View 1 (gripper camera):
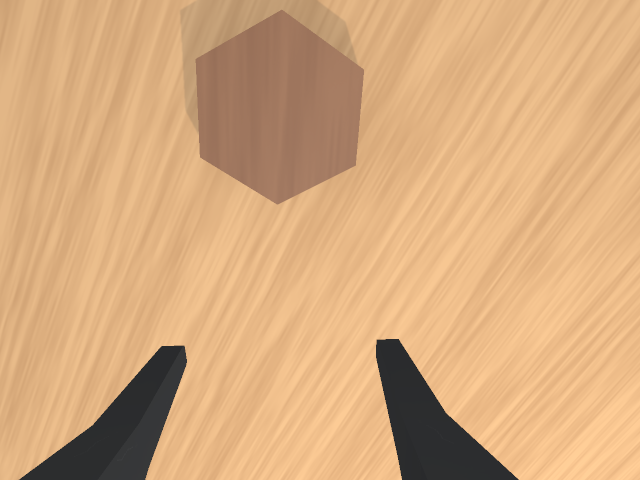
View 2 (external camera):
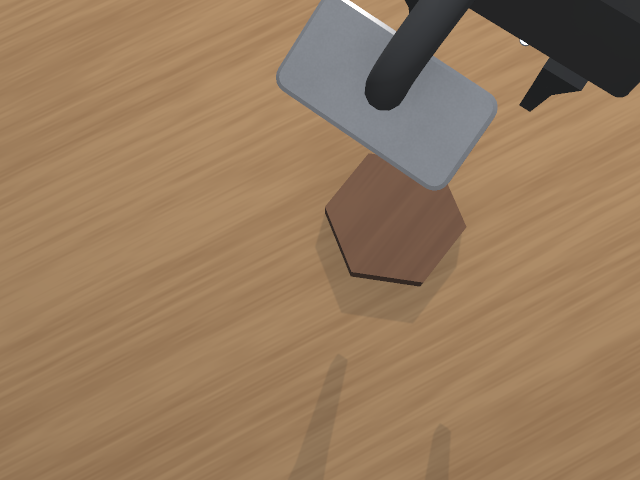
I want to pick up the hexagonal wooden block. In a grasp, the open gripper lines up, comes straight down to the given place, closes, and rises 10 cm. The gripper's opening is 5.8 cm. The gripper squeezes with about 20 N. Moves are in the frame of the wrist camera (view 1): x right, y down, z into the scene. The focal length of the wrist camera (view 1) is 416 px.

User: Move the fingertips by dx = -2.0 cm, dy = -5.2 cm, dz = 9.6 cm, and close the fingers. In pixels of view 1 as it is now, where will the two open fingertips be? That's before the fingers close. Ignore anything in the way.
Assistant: [206, 207] and [314, 204]

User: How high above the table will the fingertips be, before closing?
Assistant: 0.6 cm

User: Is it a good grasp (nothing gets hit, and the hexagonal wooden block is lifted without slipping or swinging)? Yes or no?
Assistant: No

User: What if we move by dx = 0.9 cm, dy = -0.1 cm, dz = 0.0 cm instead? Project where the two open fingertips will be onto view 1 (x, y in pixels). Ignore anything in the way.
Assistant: [215, 348] and [405, 342]

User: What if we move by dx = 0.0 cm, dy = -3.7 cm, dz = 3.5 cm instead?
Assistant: [214, 233] and [364, 229]

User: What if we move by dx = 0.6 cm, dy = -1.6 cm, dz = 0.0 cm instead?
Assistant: [206, 301] and [396, 296]
